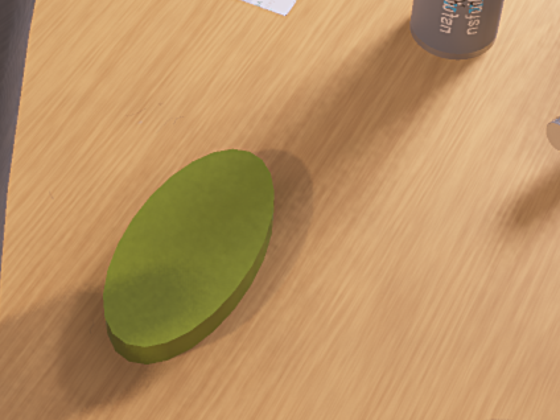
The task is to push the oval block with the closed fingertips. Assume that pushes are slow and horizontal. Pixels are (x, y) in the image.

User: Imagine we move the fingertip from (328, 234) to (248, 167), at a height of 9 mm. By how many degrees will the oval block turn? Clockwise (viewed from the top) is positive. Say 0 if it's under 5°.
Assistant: -18
